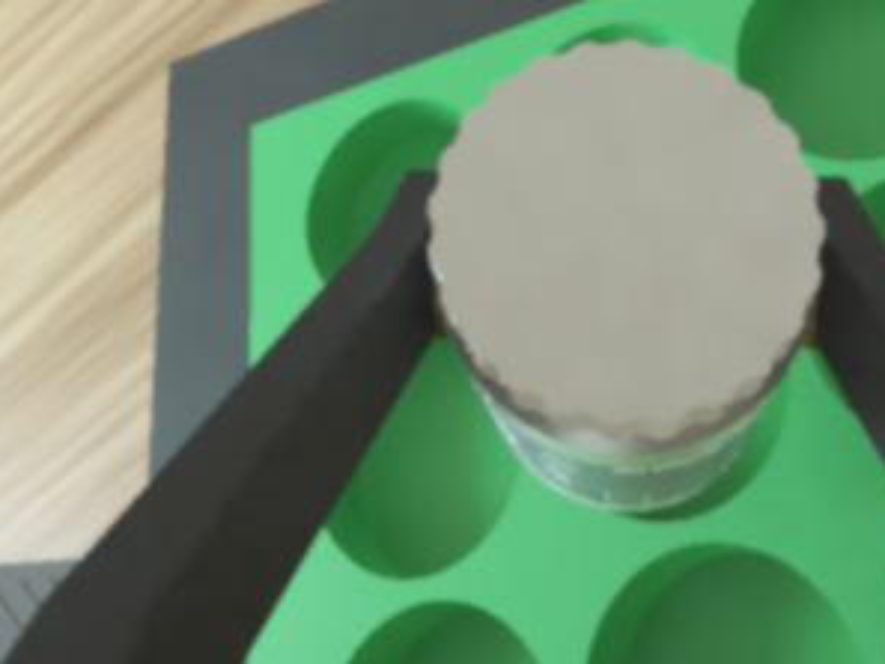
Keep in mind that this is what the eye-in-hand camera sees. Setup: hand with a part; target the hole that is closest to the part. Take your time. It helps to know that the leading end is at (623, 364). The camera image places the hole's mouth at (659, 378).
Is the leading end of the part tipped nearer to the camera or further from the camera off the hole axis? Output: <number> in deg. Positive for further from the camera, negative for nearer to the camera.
20
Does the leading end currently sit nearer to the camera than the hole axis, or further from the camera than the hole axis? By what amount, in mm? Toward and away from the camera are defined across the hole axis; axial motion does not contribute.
Nearer, 0.6 mm
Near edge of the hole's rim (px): (775, 446)
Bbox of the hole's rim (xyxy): [539, 249, 788, 522]
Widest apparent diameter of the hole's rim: 274 px
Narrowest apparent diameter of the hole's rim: 248 px
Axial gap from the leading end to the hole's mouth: 18.1 mm
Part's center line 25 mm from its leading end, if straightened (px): (566, 331)
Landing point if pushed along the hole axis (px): (659, 384)
